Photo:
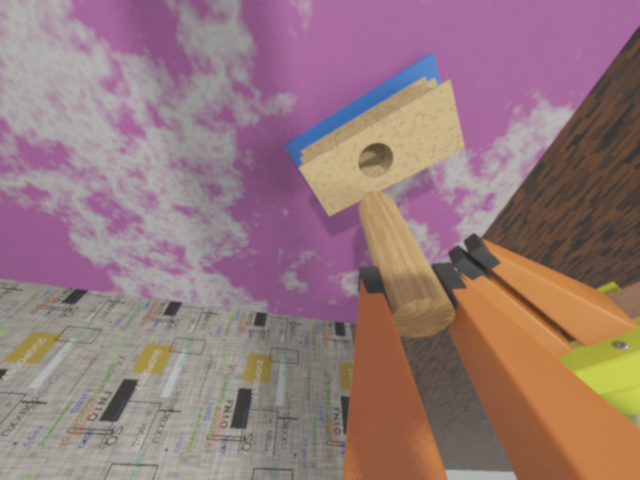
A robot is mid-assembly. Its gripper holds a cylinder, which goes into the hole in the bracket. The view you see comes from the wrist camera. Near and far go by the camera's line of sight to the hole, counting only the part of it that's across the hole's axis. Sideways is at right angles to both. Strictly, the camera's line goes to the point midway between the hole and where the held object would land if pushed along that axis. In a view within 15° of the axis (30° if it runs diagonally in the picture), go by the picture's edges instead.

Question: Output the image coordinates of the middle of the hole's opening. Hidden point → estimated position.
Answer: [375, 160]
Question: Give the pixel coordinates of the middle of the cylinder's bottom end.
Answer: [372, 199]
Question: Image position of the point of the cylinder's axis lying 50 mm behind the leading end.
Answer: [389, 241]
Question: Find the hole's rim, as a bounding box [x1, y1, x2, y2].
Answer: [358, 142, 393, 177]
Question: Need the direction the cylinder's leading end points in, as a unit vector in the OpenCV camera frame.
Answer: [-0.02, -0.59, 0.81]
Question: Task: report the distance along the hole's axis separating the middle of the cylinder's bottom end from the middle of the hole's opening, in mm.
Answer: 10.7 mm
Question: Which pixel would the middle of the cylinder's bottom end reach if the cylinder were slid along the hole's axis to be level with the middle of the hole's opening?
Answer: [369, 192]
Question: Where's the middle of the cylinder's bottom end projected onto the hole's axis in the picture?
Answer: [379, 166]
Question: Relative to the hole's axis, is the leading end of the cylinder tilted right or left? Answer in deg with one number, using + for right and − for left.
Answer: 1
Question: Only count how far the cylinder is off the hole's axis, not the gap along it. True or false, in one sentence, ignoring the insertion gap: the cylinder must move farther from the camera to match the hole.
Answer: False, it must not move farther from the camera.
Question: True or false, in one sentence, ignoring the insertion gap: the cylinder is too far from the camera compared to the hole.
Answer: True, it is too far from the camera.
